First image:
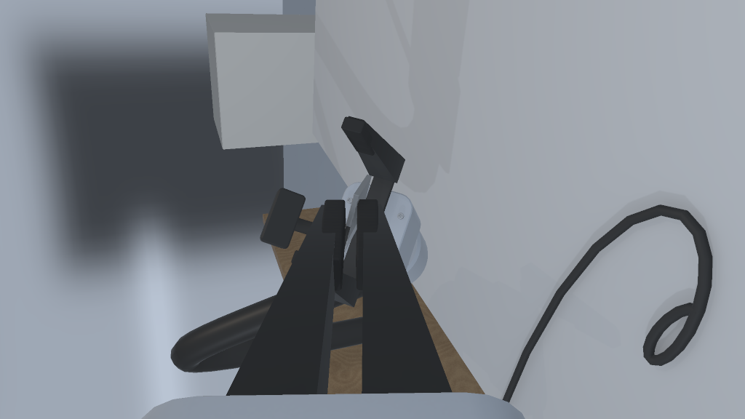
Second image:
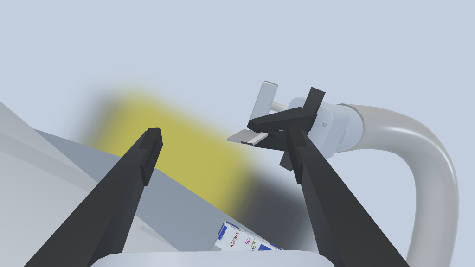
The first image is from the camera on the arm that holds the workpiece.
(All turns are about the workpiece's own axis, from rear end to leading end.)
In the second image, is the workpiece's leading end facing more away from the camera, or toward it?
Toward
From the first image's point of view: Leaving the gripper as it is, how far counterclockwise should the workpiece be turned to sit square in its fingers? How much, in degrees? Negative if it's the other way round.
+15.2
